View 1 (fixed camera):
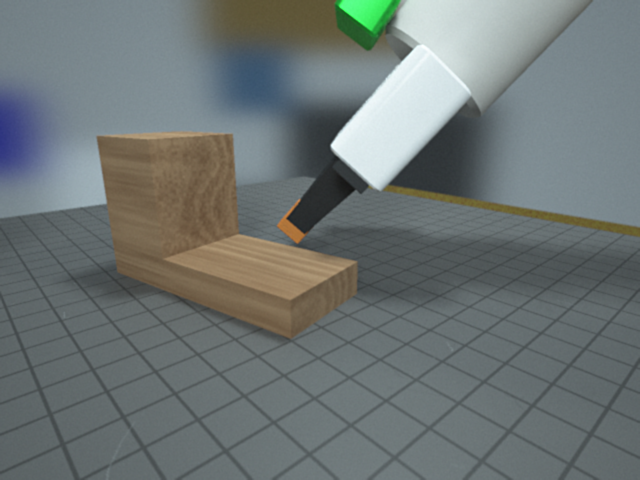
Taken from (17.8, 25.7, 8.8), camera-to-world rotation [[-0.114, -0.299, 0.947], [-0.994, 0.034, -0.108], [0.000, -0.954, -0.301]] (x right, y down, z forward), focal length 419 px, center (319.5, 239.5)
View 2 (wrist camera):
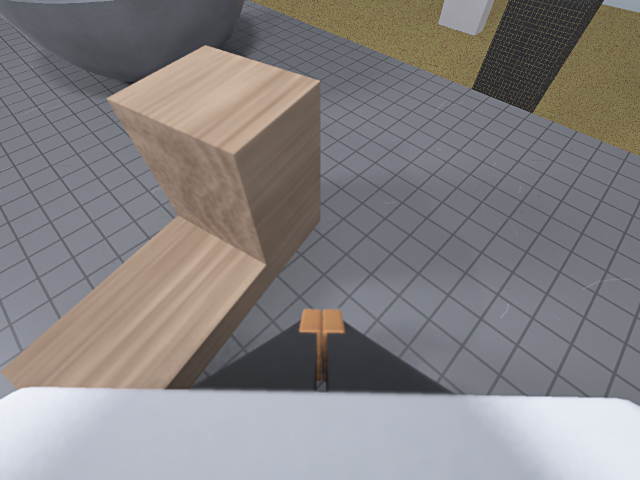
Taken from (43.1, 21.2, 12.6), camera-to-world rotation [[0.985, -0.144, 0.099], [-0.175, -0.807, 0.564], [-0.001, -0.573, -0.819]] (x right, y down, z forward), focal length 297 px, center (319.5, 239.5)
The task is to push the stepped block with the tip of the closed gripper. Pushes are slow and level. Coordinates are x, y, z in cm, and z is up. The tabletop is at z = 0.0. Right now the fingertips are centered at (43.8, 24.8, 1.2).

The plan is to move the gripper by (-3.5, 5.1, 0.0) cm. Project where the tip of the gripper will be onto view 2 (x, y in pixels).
(229, 237)

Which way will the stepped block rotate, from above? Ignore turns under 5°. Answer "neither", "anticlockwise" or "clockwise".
neither

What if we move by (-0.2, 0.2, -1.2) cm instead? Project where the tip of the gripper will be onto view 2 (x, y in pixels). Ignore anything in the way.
(317, 335)

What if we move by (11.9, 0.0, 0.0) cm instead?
(598, 281)

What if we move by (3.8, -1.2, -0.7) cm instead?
(421, 349)
